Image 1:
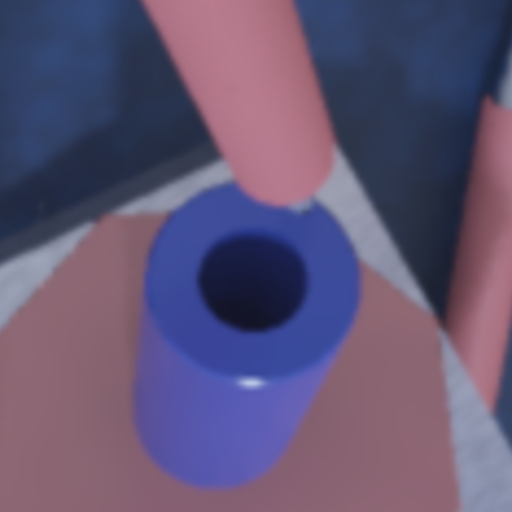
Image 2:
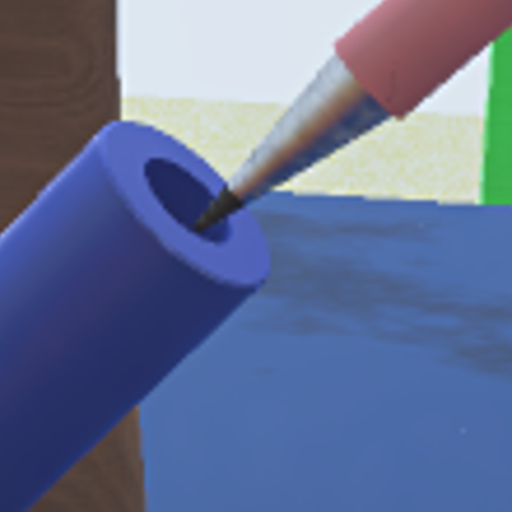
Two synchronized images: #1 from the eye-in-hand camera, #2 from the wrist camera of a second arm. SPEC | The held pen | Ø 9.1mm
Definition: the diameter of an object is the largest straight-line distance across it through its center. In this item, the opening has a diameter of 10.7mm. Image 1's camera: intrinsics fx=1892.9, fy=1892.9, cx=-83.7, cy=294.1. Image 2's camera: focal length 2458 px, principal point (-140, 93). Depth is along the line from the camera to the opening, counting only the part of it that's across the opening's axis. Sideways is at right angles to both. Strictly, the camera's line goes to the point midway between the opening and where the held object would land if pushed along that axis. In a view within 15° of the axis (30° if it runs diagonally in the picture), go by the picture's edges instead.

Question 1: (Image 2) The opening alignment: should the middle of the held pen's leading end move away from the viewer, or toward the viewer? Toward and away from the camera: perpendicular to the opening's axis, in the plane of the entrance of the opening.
Away

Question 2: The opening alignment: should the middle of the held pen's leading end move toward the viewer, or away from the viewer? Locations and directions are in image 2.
Away

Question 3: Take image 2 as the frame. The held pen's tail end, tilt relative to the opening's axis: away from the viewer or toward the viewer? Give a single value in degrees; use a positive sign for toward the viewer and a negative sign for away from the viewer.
-11

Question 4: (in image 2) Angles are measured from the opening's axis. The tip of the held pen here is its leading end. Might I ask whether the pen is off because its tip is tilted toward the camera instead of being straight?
Yes
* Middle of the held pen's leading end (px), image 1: (305, 210)
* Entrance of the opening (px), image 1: (252, 279)
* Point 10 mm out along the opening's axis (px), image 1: (261, 251)
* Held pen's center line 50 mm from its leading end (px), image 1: (239, 47)
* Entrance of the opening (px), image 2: (188, 200)
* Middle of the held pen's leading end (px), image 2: (195, 229)
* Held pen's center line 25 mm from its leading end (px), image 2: (404, 49)
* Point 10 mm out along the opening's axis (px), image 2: (257, 130)
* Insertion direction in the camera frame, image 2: [-0.59, 0.67, 0.45]
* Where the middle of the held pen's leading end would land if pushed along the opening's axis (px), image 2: (182, 243)
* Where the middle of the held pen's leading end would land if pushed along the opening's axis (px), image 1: (303, 216)

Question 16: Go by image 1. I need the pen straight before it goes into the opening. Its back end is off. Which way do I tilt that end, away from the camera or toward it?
Away from the camera.

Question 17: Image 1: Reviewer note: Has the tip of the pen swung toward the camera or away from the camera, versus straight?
The tip has swung 7° away from the camera.
